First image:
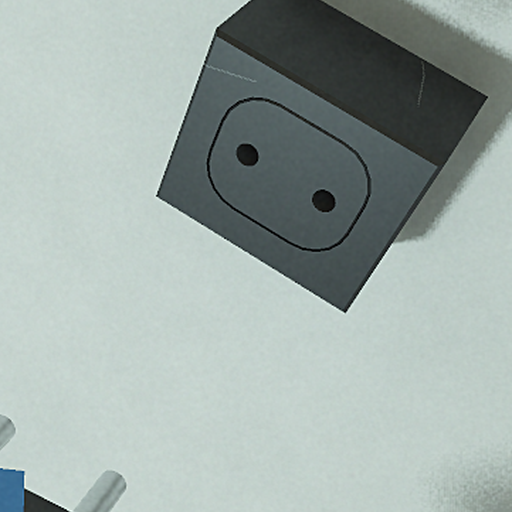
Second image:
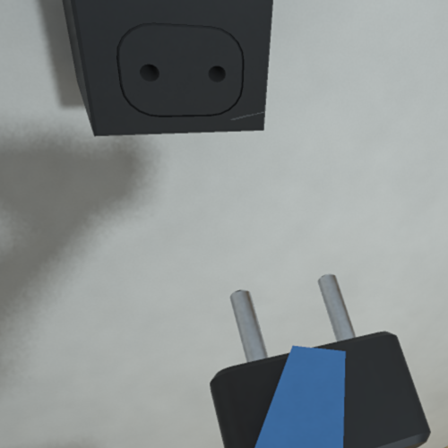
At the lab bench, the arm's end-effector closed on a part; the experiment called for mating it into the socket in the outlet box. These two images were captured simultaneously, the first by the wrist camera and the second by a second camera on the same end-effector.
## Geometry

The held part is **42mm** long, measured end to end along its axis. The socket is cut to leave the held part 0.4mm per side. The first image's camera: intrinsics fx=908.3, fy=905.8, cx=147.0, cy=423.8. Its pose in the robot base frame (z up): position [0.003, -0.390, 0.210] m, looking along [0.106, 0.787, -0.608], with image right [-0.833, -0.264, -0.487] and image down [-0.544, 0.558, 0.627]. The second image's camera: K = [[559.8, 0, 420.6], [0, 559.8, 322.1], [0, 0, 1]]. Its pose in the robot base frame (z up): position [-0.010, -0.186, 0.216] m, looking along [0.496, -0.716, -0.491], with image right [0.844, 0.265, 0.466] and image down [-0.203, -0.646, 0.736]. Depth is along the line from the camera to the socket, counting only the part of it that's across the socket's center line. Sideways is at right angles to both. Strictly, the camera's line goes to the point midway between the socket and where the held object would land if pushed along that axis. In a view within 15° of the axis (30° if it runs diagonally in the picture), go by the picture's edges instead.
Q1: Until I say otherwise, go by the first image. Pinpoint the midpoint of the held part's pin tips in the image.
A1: (58, 453)
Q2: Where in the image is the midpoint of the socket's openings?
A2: (285, 177)
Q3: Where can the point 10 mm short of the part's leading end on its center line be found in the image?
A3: (28, 487)
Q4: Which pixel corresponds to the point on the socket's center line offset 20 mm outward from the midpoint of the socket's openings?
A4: (245, 224)
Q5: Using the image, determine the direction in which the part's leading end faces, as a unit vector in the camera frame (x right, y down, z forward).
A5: [0.35, -0.46, 0.81]
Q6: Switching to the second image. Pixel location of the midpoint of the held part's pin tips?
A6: (284, 285)
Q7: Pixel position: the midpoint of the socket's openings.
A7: (184, 73)
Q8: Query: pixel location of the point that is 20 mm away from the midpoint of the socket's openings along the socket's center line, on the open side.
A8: (202, 110)
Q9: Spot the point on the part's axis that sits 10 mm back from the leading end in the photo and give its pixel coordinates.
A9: (296, 326)
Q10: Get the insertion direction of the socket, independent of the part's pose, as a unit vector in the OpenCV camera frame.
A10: [-0.47, -0.74, 0.49]
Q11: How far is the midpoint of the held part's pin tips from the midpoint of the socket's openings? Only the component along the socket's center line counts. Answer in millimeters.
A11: 89.1 mm
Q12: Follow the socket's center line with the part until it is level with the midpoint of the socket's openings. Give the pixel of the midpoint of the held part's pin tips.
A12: (180, 73)
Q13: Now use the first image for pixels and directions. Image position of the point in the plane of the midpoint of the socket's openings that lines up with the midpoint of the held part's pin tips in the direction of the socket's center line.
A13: (289, 180)
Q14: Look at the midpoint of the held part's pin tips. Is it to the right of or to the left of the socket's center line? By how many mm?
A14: 1.1 mm right
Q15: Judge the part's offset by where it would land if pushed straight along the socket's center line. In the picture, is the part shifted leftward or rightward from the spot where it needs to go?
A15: It's shifted rightward.
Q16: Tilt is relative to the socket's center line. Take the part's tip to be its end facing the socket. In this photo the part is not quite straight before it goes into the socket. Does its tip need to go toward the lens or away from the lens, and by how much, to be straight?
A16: Toward the lens, 17°
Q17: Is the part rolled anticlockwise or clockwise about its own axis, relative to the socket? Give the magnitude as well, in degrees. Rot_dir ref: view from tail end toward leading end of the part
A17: 6° anticlockwise
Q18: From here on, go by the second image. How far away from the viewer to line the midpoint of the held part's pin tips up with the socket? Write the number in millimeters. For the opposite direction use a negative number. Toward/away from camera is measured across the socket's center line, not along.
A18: 0.4
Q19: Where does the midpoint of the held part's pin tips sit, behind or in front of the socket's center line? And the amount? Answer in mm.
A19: 0.4 mm in front
